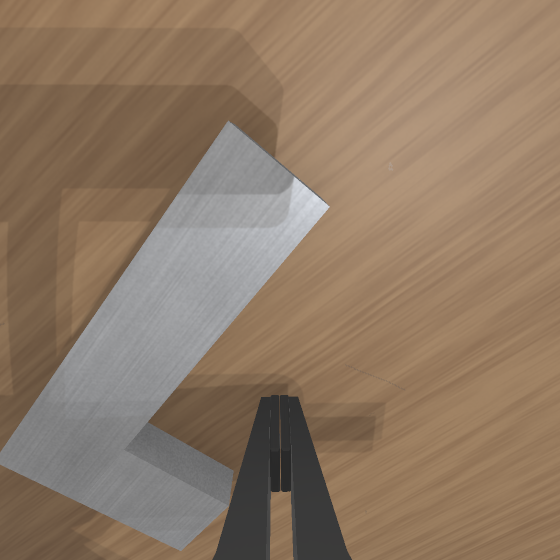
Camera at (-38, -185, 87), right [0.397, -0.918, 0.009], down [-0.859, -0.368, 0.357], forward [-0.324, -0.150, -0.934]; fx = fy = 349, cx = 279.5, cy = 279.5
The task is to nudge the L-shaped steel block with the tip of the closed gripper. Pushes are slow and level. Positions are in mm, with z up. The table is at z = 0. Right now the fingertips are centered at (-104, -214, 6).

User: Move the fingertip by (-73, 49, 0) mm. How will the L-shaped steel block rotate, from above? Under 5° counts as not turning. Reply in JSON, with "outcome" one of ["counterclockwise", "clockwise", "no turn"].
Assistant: {"outcome": "clockwise"}
